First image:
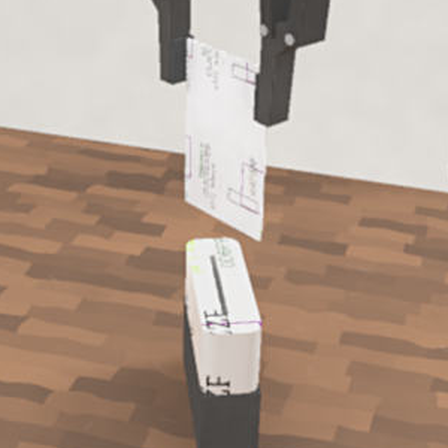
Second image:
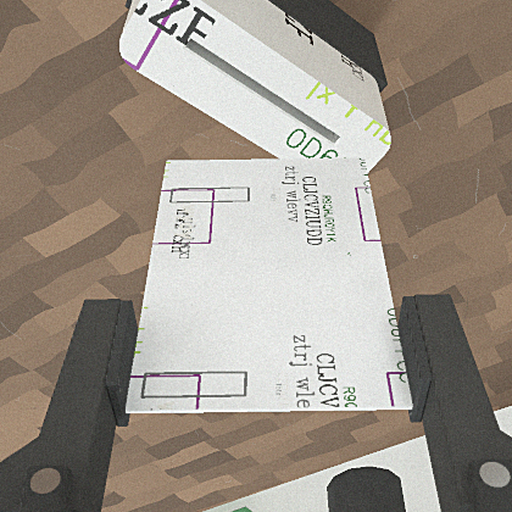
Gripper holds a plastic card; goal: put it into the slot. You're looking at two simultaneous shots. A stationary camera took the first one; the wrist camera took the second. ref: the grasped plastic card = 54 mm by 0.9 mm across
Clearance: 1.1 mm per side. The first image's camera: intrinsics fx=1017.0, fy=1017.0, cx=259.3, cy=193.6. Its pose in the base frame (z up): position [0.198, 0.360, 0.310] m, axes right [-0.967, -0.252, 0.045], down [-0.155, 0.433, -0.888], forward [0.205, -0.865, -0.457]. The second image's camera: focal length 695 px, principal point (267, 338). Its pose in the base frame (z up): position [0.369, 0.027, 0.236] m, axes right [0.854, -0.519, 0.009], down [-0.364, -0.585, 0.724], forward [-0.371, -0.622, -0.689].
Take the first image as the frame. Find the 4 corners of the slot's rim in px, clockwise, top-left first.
(208, 254), (214, 253), (228, 313), (222, 313)
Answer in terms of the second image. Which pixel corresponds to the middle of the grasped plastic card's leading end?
(265, 160)
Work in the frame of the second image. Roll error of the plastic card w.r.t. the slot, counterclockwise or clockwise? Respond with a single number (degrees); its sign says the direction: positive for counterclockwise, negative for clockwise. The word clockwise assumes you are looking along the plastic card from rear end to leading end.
36
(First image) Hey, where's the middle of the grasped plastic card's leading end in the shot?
(221, 220)
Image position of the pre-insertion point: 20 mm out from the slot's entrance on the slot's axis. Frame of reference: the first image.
(219, 248)
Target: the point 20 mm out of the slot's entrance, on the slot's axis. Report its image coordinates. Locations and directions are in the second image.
(267, 128)
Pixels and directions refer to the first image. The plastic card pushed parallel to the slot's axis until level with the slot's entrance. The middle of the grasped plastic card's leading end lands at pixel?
(219, 282)
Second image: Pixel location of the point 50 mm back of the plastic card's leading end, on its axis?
(267, 282)
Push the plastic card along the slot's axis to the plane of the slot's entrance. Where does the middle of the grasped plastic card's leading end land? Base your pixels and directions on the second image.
(264, 96)
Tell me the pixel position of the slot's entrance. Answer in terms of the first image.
(218, 282)
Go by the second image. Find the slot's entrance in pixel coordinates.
(266, 94)
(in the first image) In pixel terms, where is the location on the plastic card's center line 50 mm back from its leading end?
(224, 126)
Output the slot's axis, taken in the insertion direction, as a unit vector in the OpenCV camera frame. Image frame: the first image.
[-0.05, 0.89, 0.46]
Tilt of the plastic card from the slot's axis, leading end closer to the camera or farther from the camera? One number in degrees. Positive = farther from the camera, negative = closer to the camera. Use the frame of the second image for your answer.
0
